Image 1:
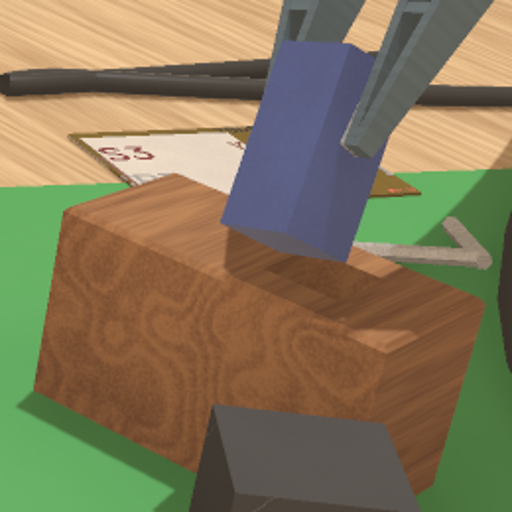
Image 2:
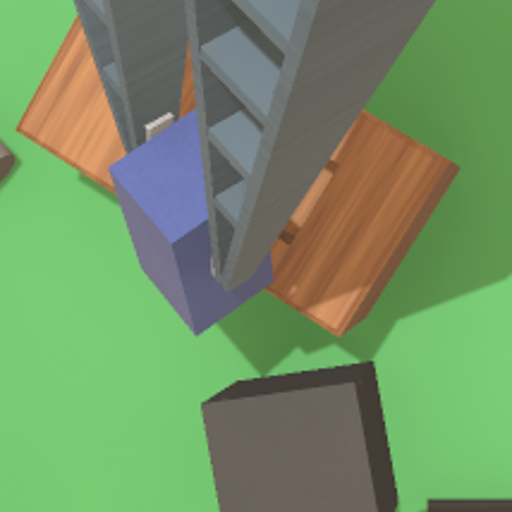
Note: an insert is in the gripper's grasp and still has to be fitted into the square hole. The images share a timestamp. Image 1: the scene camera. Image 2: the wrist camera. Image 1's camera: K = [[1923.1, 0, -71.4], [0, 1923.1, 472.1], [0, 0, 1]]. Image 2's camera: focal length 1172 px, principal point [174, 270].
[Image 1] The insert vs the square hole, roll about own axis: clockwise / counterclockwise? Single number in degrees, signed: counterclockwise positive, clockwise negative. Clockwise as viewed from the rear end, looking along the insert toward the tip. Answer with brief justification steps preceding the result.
Across its tip, its midline runs from [250, 237] to [316, 248]
Matched to the square hole, that would run from [242, 233] to [323, 252]
So it's rolled about 17° clockwise
Answer: -17

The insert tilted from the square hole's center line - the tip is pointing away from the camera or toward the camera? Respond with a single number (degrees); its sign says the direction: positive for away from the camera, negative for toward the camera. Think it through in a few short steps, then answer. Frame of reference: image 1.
If it were straight, the insert would be seen about 69° from end-on
It's seen about 99° from end-on
Its rear end leans 99 - 69 = 30° away from the camera, so its tip points toward the camera
Answer: -30

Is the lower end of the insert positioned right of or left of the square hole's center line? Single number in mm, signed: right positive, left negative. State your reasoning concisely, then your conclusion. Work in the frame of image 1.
Tip at [282, 242], square hole at [324, 274]
Gap along the axis ≈ 11.3 mm
Pushed straight in, it lands at [269, 298]
Its miss has a component of 47.5 px left
Scale that way ≈ 5.32 px/mm
Offset = 47.5 / 5.32 = 8.9 mm
Answer: -8.9

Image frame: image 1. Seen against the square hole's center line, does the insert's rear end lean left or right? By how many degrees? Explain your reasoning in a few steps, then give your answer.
Tip at [282, 242]
30 mm back along its center line: [335, 87]
If it were straight, that would be at [318, 86]
The difference has a component of 16.0 px right
At about 5.62 px/mm, that's 16.0 / 5.62 = 2.8 mm
Its rear end leans asin(2.8 / 30) = 5° that way, so its tip points left
Answer: right, 5 degrees

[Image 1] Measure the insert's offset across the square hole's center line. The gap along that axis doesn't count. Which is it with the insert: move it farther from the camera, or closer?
Move it farther from the camera, 17.6 mm.

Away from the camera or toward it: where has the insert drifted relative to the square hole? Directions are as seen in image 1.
Toward it
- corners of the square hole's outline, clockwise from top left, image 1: [262, 268], [310, 248], [385, 280], [338, 301]
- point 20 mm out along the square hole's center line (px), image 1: [348, 177]
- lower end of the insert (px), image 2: [206, 275]
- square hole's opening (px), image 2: [274, 180]
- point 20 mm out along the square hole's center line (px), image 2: [251, 178]
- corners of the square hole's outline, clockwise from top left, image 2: [259, 116], [339, 164], [289, 245], [212, 196]
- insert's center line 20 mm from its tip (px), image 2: [195, 222]
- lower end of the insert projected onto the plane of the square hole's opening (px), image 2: [222, 271]

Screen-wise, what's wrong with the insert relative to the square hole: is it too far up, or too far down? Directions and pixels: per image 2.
It's too far down on the screen.

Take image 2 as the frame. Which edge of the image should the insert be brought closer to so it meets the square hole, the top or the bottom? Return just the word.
top
